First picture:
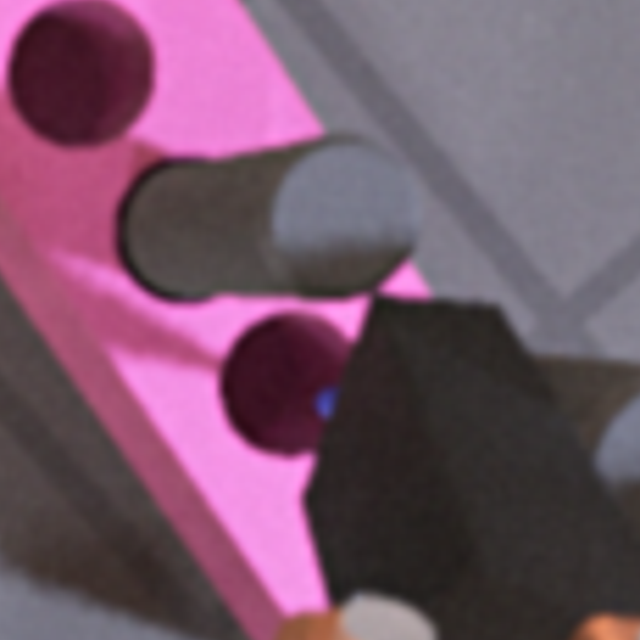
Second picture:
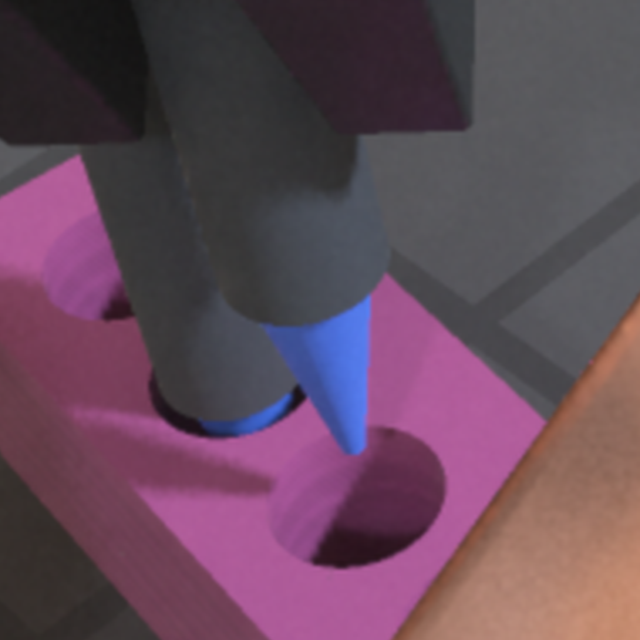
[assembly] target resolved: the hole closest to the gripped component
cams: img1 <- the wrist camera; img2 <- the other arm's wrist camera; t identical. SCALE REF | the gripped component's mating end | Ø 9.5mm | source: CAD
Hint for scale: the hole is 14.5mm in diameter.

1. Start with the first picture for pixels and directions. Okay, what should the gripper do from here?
It's lined up and straight, so guide it straight in.
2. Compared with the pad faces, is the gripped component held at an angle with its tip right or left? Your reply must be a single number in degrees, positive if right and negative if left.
0
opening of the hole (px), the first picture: [291, 384]
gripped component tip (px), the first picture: [327, 401]
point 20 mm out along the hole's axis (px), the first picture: [366, 398]
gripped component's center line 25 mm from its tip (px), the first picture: [435, 422]
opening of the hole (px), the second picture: [356, 495]
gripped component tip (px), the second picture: [353, 446]
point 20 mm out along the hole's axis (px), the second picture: [311, 330]
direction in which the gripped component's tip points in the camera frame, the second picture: [0.03, 0.72, 0.69]
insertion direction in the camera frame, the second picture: [0.03, 0.72, 0.69]
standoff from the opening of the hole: 7.5 mm
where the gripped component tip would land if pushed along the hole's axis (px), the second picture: [369, 505]
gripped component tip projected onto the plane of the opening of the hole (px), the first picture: [301, 396]
